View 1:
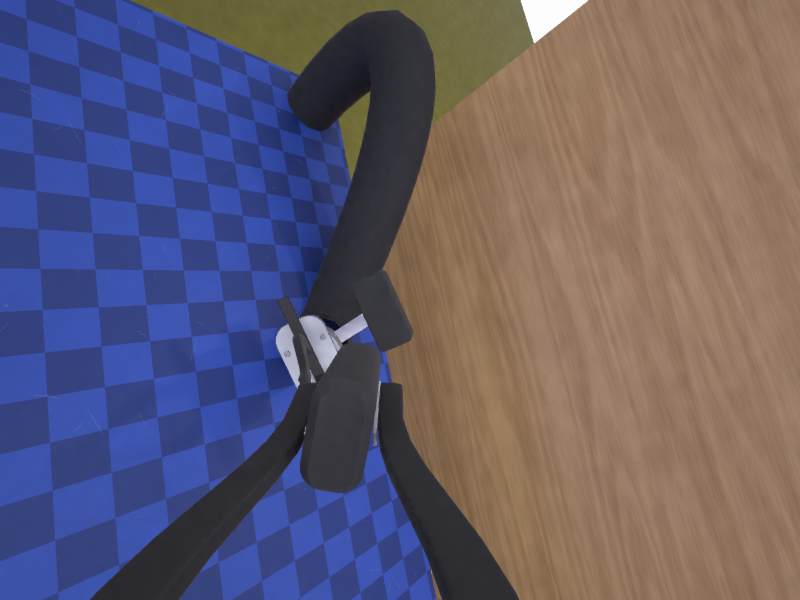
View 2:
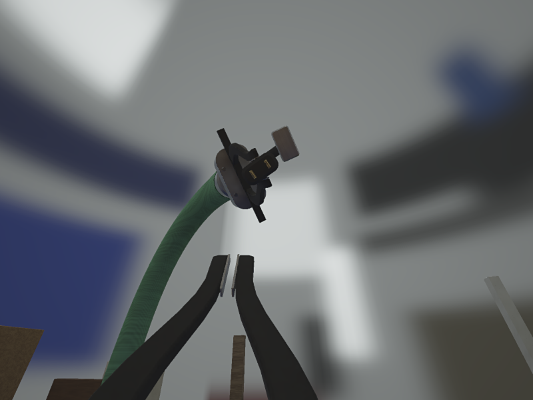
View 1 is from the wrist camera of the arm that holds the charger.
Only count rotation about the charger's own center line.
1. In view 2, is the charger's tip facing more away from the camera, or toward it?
toward

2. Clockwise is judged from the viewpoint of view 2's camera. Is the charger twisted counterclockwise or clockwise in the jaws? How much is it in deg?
counterclockwise, 11°

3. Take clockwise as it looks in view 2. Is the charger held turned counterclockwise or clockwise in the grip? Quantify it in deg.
counterclockwise, 11°
